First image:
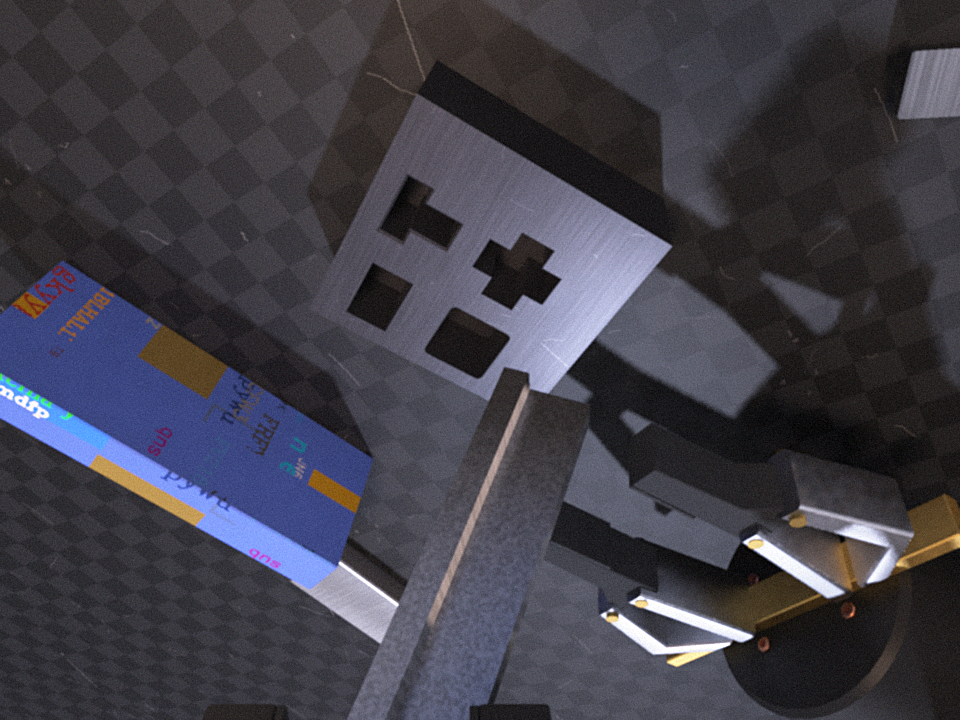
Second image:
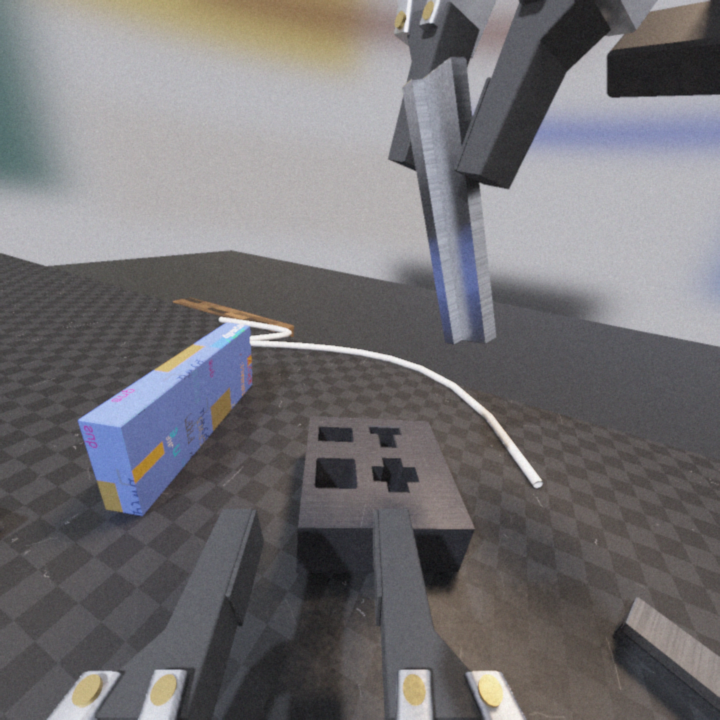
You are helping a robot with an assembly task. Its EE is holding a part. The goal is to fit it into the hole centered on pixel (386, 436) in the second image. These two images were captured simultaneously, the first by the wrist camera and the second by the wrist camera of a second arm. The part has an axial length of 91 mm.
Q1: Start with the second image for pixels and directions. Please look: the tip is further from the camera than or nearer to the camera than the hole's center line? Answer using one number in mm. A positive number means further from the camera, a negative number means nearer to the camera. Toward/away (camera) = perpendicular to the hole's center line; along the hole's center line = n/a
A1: -22
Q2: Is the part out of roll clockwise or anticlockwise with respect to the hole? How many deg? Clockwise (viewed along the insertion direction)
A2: 30° anticlockwise
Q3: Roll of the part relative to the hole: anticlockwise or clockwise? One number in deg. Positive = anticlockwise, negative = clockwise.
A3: 30
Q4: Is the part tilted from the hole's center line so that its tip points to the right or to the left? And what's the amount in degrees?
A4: 21° right
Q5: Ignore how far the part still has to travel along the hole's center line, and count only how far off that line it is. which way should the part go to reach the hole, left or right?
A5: left
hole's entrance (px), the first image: x=423, y=220
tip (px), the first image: x=548, y=402
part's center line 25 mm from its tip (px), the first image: x=503, y=517
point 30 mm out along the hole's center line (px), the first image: x=401, y=276
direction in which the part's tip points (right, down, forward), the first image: [0.35, -0.75, 0.56]
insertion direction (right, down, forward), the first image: [0.12, -0.60, 0.79]
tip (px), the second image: x=473, y=338
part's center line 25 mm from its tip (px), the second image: x=465, y=279
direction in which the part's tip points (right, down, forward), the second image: [0.25, 0.90, 0.36]
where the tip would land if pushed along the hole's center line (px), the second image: x=435, y=477
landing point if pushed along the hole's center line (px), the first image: x=561, y=218
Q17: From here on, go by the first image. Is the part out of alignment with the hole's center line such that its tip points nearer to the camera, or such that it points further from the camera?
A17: nearer
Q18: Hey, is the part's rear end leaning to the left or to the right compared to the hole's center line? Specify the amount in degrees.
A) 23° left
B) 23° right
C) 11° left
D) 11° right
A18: C
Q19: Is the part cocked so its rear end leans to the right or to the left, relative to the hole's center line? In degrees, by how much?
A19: 11° left
